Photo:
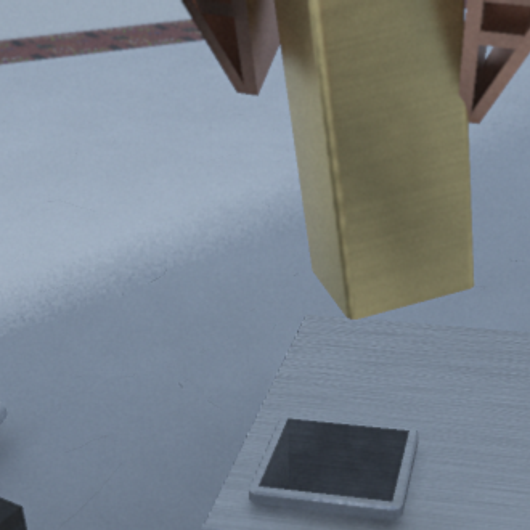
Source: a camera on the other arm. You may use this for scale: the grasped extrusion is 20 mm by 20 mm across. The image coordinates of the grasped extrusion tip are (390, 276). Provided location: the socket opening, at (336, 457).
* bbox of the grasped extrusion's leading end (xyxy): [309, 237, 477, 321]
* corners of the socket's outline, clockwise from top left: (287, 418), (409, 430), (392, 501), (258, 486)
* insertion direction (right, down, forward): [0.02, 0.82, 0.57]
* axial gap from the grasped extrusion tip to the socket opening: 27.6 mm
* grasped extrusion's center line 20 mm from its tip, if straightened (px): (395, 144)
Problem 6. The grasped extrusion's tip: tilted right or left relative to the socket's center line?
right
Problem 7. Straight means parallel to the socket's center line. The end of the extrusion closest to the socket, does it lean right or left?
It leans right.
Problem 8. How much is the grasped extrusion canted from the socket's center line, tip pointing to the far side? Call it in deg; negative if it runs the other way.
4
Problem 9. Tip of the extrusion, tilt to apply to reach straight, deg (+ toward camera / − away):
4°
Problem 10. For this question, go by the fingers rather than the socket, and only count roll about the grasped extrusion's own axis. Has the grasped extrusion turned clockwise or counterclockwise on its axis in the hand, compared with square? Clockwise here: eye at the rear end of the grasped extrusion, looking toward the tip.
counterclockwise
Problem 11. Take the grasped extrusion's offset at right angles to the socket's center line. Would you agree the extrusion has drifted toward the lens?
No
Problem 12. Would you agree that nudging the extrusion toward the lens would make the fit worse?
No
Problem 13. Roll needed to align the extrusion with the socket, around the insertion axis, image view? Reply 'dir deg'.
cw 28
